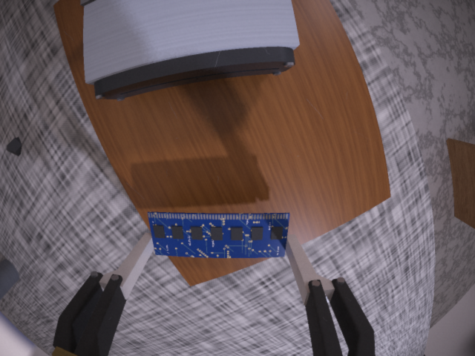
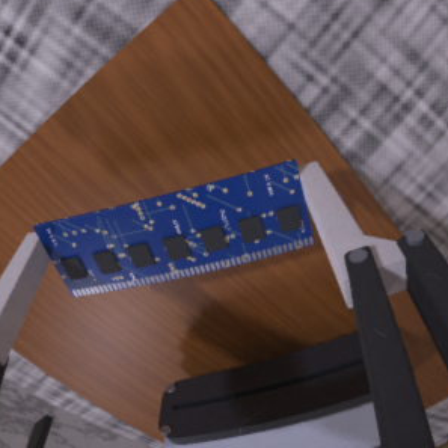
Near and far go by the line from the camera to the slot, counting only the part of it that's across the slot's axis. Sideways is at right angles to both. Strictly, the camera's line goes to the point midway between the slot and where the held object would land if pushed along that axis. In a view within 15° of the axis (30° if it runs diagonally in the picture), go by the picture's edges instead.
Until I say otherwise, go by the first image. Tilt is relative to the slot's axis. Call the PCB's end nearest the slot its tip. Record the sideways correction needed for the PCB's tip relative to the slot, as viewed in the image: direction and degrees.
Left, 7.1°
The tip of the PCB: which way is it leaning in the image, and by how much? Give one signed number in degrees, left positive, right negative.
-7.1°
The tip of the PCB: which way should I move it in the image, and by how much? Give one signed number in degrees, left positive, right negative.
7.1°
